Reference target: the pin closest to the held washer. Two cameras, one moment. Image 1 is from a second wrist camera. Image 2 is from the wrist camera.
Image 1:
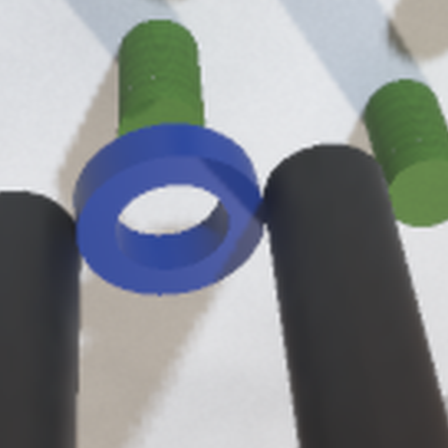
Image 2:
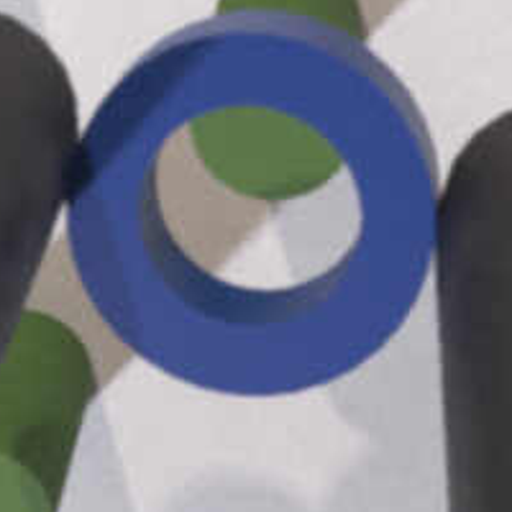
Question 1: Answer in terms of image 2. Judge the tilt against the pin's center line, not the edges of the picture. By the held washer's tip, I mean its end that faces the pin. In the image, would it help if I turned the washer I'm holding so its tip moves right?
No
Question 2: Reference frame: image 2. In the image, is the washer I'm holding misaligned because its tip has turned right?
Yes
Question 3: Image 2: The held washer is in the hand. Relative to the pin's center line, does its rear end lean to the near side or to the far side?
near side
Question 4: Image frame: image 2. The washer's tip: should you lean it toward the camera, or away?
toward
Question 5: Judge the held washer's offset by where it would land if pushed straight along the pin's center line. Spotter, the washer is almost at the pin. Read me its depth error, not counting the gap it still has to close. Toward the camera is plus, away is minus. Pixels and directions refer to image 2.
+0.8 mm
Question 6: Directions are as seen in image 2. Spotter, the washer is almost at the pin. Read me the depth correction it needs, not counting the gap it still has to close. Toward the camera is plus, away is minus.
-0.8 mm
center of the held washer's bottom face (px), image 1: (165,194)
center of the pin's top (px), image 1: (161,135)
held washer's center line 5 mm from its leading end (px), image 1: (171,222)
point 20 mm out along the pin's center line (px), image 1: (165,233)
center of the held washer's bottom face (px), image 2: (262,184)
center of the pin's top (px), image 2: (272,123)
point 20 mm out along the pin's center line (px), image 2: (251,261)
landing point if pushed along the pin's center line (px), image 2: (273,112)
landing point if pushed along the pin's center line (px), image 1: (163,140)
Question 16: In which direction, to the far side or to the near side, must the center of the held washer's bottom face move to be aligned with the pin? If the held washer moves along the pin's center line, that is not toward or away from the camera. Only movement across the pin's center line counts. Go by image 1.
near side
